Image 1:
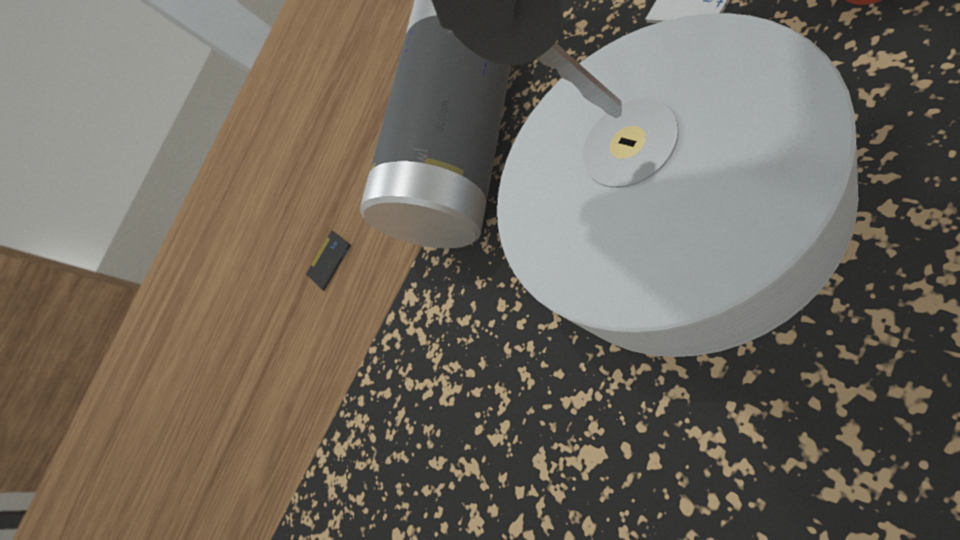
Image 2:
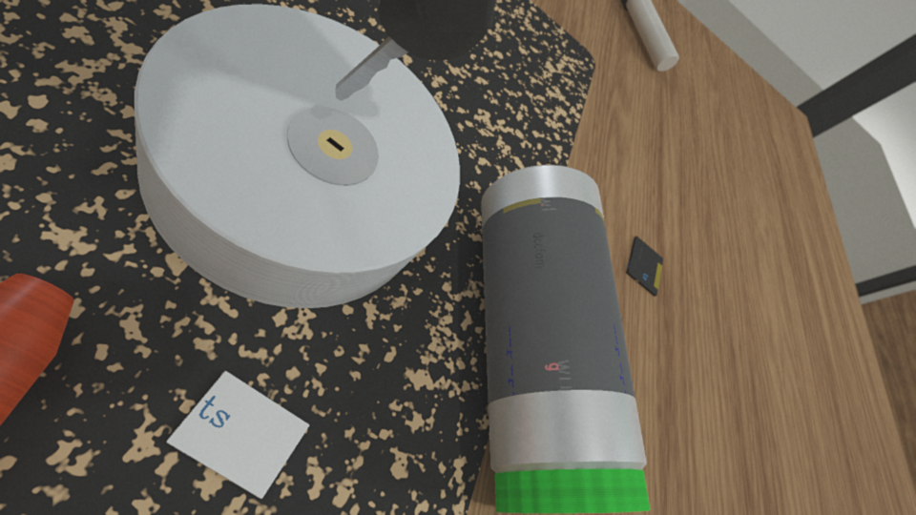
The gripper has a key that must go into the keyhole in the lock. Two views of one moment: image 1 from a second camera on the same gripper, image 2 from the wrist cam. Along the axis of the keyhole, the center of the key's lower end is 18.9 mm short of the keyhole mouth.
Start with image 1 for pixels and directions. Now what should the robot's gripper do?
Swing the key's rear end 12° right and 12° towards the camera, pivoting on its lower end. Twist it 28° clockwise, as seen from its rear end. Shift the key 0.003 m left and 0.005 m away from the camera. Then guide it straight in.
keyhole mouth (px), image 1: (627, 142)
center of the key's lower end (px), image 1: (619, 114)
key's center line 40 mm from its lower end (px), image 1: (517, 27)
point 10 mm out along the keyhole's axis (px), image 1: (615, 125)
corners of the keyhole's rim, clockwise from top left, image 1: (621, 136), (637, 141), (633, 147), (617, 143)
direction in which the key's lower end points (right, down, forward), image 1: [0.76, 0.37, 0.53]
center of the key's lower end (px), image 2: (338, 96)
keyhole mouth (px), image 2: (335, 144)
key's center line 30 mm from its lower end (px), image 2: (399, 44)
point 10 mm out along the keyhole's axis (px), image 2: (344, 127)
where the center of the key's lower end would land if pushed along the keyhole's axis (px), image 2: (322, 132)
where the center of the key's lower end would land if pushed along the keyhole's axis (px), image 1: (641, 147)
